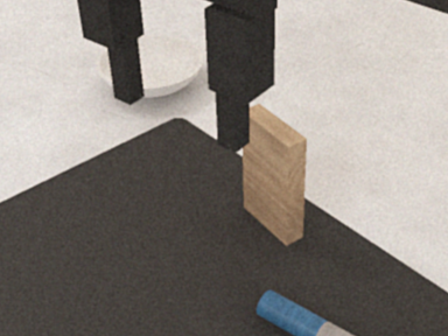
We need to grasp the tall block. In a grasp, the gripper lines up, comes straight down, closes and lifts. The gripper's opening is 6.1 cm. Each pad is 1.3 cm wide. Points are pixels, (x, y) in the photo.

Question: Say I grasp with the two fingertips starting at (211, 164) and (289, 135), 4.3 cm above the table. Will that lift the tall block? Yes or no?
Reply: Yes
